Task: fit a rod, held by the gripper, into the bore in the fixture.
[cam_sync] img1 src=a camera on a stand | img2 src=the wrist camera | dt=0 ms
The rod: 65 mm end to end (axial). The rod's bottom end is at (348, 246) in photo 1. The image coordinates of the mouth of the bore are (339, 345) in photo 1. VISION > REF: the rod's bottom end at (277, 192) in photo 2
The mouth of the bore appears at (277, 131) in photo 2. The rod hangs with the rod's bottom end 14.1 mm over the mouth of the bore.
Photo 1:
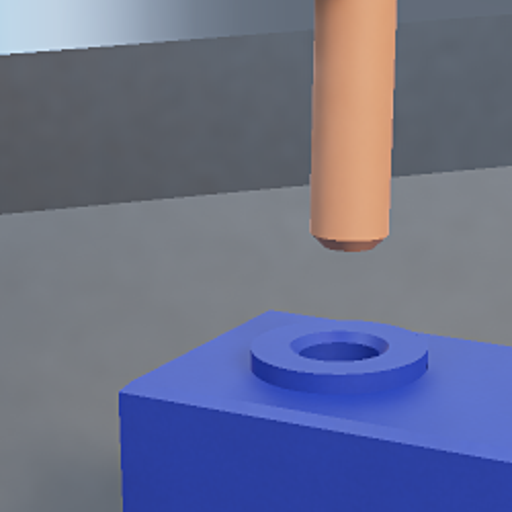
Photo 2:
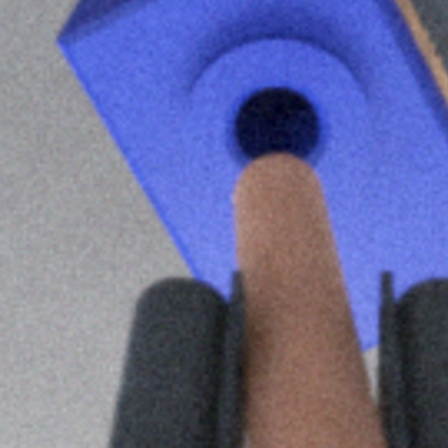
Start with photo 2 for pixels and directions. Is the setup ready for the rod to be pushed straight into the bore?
Not yet. Tilt the rod's rear end 3° left, pivoting on its tip. Shift the rod 2 mm to the near side. Then push it straight in.
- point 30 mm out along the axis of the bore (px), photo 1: (339, 121)
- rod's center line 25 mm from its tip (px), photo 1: (354, 51)
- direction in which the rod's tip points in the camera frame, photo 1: [-0.03, 0.97, 0.25]
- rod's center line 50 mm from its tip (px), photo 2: (313, 431)
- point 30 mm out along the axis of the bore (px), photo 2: (279, 232)
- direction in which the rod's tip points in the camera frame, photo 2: [-0.08, -0.24, 0.97]
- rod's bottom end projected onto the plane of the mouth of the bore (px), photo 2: (276, 148)
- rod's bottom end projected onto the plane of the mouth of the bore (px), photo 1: (348, 350)
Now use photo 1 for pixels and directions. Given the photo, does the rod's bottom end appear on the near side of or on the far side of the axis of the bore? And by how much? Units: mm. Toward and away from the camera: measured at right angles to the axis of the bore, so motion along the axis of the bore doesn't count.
near side, 2 mm
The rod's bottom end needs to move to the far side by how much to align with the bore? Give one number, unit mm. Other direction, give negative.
2
